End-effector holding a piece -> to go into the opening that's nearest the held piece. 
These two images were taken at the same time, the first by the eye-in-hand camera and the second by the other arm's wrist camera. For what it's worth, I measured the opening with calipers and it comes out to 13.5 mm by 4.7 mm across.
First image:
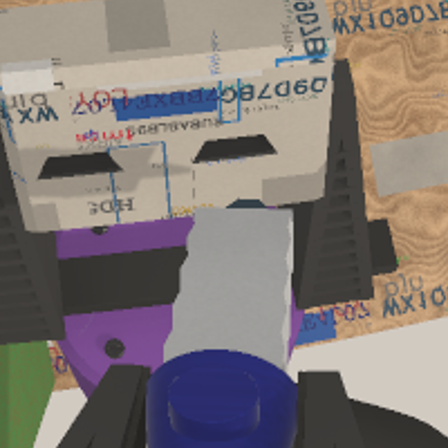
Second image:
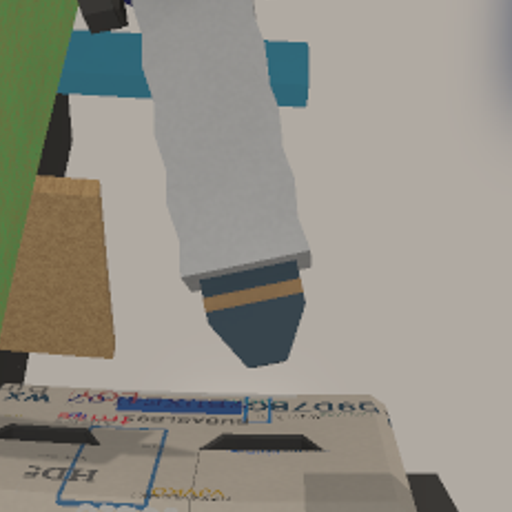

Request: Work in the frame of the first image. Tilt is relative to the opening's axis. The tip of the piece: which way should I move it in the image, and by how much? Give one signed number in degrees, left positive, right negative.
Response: 10°

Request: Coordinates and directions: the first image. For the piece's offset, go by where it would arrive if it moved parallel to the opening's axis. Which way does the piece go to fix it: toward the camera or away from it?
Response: Toward the camera, 1.7 mm.

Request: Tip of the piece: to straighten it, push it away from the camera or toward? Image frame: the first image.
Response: Toward

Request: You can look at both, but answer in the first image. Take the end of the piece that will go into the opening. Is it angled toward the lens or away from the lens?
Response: Away from the lens

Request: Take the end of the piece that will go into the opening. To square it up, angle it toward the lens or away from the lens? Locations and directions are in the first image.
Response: Toward the lens
